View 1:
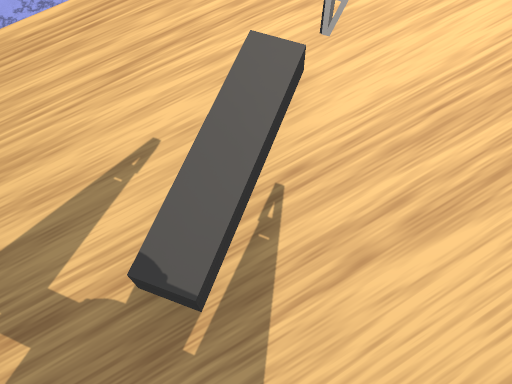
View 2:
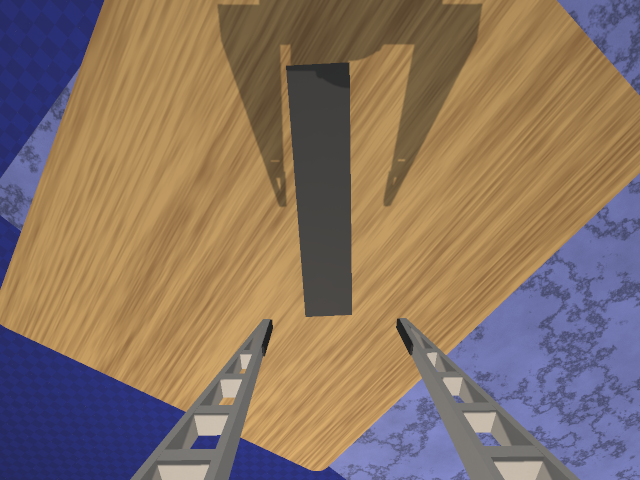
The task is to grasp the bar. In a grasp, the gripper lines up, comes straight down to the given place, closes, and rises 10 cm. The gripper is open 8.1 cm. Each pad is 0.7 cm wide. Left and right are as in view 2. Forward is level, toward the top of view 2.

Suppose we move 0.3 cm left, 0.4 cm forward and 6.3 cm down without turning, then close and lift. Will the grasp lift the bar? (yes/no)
yes

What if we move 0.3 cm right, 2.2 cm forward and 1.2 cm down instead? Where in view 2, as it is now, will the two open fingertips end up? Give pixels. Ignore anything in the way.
(277, 284) and (397, 283)

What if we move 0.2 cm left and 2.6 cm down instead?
(276, 301) and (382, 301)
